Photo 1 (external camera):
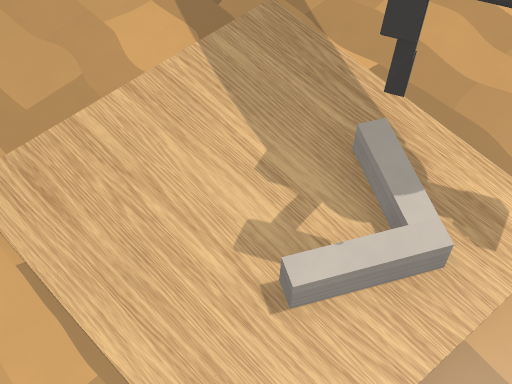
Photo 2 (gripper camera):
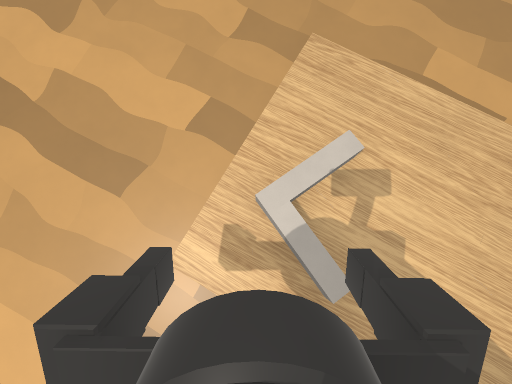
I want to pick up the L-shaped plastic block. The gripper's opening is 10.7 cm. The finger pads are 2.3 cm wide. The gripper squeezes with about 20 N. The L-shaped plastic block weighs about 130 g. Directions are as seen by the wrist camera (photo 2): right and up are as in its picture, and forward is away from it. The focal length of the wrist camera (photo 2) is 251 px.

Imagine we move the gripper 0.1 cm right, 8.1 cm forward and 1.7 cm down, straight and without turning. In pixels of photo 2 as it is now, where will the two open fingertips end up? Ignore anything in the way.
(202, 257) and (316, 258)

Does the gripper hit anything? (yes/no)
yes
